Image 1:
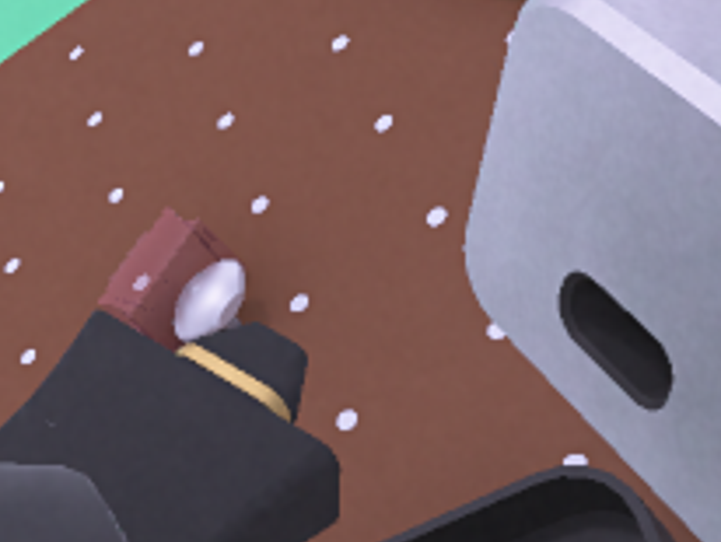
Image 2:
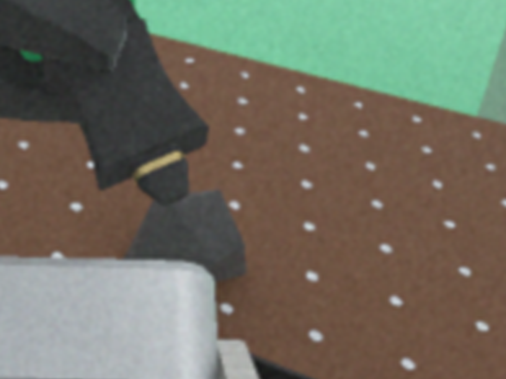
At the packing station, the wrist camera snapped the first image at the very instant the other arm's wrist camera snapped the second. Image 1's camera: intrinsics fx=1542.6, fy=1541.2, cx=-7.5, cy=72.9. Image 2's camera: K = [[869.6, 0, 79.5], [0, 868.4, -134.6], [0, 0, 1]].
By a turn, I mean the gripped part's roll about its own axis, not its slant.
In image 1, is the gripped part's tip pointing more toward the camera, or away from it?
Away
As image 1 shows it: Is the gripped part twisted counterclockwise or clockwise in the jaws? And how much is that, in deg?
Counterclockwise, 2 deg
